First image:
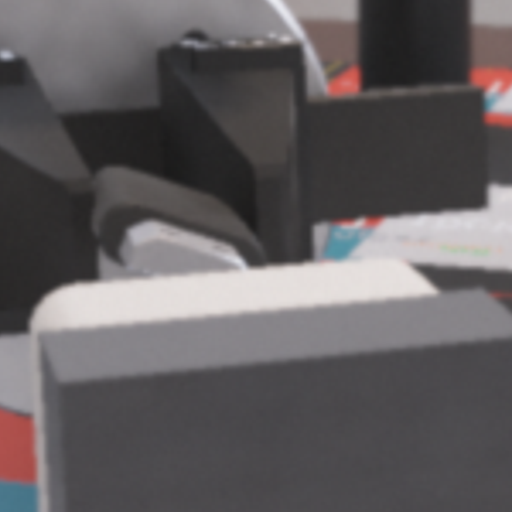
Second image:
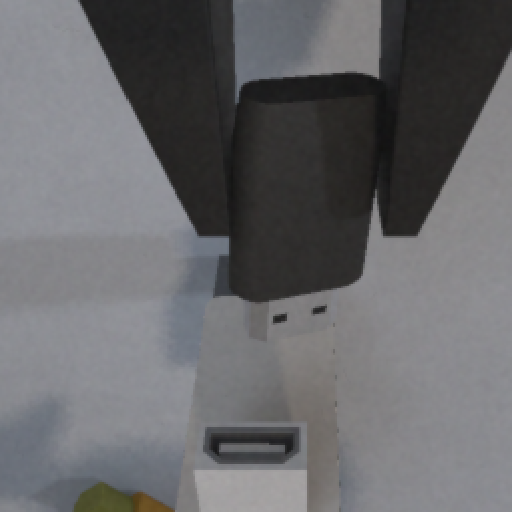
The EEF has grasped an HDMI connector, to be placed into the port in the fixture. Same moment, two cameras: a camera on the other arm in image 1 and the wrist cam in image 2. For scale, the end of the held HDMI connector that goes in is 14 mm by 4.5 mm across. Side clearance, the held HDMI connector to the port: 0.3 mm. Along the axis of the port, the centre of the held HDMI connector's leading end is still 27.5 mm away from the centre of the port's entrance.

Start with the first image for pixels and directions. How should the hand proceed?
Swing the HDMI connector's rear end 5 deg to the left and 5 deg toward the top of the picture, pivoting on its leading end. Twist it 22 deg clockwise, as seen from its rear end. Move the HDMI connector 7.2 mm to the left and 1.4 mm toward the top of the picture. Then guide it straight in.
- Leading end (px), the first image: (193, 267)
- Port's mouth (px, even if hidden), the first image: (175, 337)
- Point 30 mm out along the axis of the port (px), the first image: (124, 253)
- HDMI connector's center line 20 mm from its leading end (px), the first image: (174, 234)
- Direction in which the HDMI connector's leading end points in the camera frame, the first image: [0.17, 0.18, -0.97]
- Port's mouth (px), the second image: (251, 445)
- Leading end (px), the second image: (292, 326)
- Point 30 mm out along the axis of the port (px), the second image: (242, 322)
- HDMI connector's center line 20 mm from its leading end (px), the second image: (302, 215)
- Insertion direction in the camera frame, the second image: [0.00, 0.79, 0.61]
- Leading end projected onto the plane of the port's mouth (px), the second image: (294, 437)
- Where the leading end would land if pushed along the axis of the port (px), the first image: (249, 345)
